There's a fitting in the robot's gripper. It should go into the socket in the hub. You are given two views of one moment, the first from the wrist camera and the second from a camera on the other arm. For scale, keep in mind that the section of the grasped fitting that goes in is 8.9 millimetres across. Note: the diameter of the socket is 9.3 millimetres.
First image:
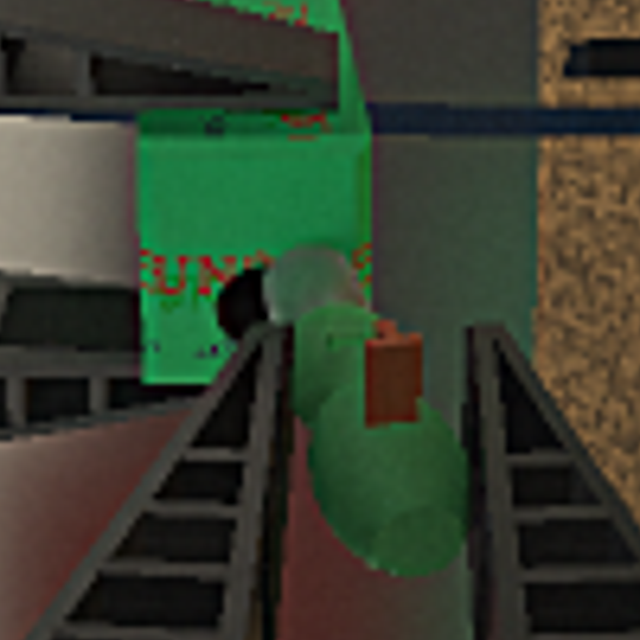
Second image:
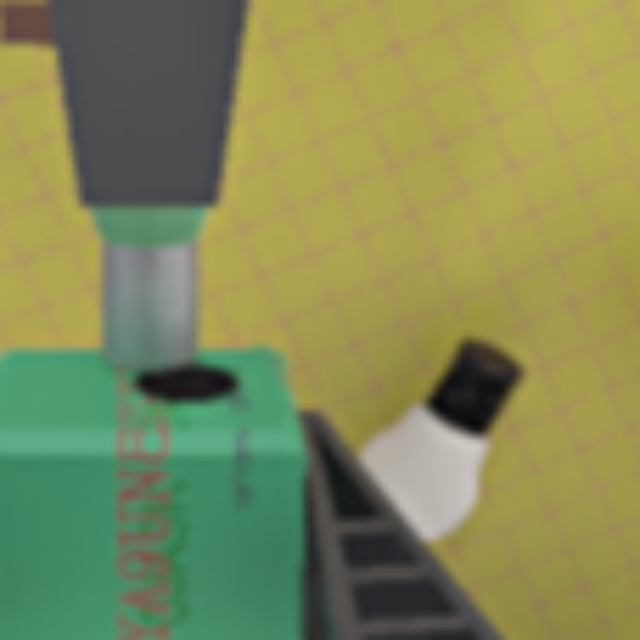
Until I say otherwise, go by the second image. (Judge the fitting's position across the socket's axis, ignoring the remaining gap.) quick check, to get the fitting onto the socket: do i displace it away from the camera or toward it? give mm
toward the camera, 3.7 mm
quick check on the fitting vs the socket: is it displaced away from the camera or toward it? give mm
away from the camera, 3.7 mm
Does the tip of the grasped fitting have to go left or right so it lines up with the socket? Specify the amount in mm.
right, 3.4 mm
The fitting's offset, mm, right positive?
-3.4 mm
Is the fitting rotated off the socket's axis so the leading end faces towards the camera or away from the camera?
towards
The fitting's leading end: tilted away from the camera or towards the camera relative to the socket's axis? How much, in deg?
towards, 7 degrees
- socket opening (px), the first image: (267, 308)
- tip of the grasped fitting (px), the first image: (307, 283)
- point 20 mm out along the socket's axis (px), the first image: (280, 423)
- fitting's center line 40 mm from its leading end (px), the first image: (413, 528)
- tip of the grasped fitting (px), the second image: (149, 356)
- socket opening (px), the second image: (187, 382)
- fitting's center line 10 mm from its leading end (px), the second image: (149, 254)
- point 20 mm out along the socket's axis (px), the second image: (187, 179)
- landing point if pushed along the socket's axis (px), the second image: (149, 367)
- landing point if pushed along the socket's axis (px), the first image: (306, 277)
